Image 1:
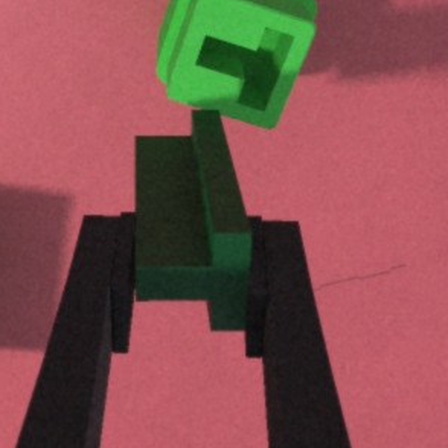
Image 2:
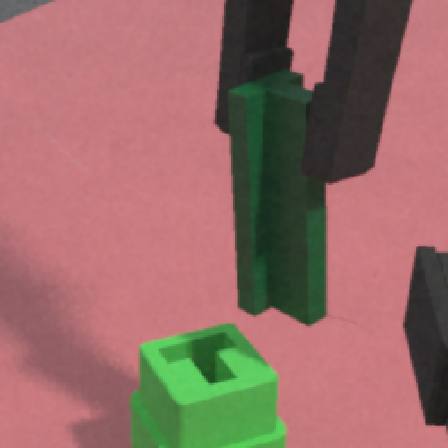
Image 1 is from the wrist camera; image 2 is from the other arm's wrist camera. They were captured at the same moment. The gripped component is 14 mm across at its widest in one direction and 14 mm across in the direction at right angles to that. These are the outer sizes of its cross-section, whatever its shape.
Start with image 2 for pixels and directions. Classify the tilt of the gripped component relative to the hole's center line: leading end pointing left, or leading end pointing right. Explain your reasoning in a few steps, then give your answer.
Leading end at (290, 307)
30 mm back along its center line: (287, 163)
If it were straight, that would be at (297, 163)
The difference has a component of 10.3 px left
At about 5.69 px/mm, that's 10.3 / 5.69 = 1.8 mm
Its tail end leans asin(1.8 / 30) = 3° that way, so its leading end points right
Answer: right
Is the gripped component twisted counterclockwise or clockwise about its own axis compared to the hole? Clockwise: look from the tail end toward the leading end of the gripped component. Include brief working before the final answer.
Across its leading end, its midline runs from (264, 293) to (317, 321)
Matched to the hole, that would run from (273, 290) to (308, 325)
So it's rolled about 17° counterclockwise
Answer: counterclockwise
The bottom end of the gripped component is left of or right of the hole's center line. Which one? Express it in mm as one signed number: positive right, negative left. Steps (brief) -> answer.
Leading end at (290, 307), hole at (207, 360)
Gap along the axis ≈ 13.1 mm
Pushed straight in, it lands at (287, 364)
Its miss has a component of 80.6 px right
Scale that way ≈ 5.14 px/mm
Offset = 80.6 / 5.14 = 15.7 mm
Answer: 15.7
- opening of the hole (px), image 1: (240, 62)
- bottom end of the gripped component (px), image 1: (176, 148)
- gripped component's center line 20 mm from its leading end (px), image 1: (182, 199)
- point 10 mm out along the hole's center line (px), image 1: (244, 82)
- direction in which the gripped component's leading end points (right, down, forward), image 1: [-0.04, -0.41, 0.91]
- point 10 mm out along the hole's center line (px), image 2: (207, 317)
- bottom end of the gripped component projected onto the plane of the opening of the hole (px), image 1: (175, 118)
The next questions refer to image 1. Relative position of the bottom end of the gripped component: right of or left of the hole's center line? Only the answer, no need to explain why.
left
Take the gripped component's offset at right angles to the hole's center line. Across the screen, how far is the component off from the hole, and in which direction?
12.5 mm to the left
